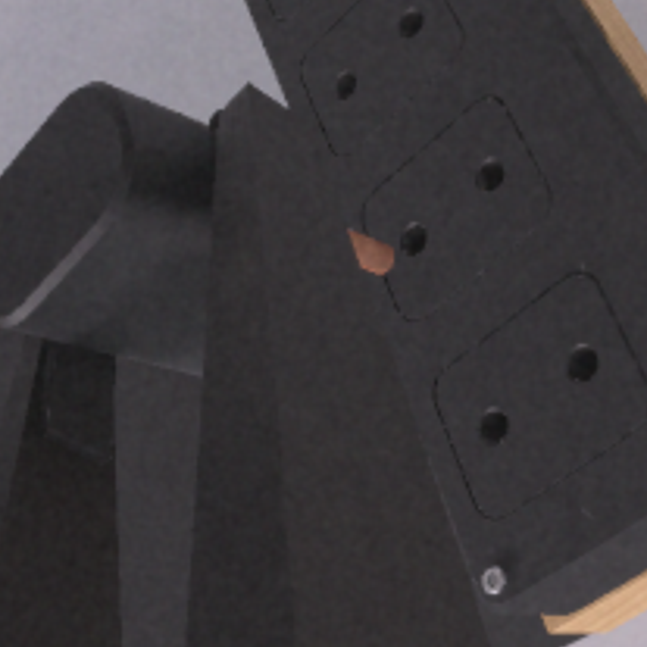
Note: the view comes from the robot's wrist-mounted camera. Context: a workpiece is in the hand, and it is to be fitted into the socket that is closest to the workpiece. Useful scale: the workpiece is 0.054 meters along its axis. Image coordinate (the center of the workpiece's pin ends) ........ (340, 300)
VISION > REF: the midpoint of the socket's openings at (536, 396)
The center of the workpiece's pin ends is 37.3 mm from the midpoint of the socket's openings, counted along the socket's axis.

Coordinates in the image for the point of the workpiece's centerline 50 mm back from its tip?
(63, 210)

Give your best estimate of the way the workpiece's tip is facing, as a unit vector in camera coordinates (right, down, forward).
[0.75, 0.25, 0.61]

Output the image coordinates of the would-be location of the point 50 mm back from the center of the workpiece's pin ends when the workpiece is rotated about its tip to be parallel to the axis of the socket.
(63, 210)

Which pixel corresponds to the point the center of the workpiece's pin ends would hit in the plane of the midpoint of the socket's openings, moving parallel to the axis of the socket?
(486, 347)

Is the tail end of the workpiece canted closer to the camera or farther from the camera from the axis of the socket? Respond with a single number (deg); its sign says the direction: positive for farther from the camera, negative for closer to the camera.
0

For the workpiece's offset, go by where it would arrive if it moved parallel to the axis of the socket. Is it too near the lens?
No

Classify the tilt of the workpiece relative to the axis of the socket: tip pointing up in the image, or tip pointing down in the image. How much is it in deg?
0°

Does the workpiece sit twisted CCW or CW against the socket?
It sits twisted 3° CCW.

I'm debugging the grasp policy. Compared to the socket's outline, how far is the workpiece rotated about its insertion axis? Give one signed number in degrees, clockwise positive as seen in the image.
-3°
